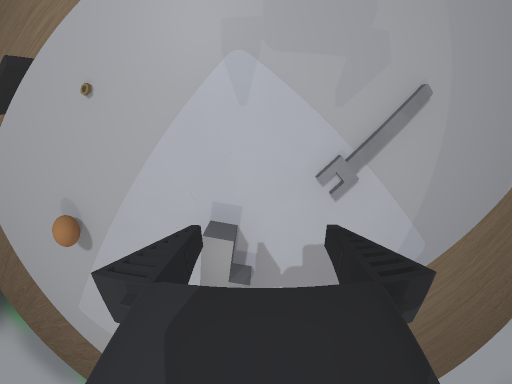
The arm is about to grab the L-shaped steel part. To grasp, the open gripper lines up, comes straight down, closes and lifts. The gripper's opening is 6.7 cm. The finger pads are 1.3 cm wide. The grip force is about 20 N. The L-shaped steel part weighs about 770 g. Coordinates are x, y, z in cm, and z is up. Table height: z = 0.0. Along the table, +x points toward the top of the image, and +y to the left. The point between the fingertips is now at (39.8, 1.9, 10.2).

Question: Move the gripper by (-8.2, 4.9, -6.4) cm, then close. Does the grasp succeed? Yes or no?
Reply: No

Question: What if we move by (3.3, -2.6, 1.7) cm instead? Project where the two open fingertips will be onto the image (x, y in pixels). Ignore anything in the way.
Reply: (246, 186) and (394, 185)

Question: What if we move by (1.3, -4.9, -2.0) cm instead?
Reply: (290, 202) and (388, 200)
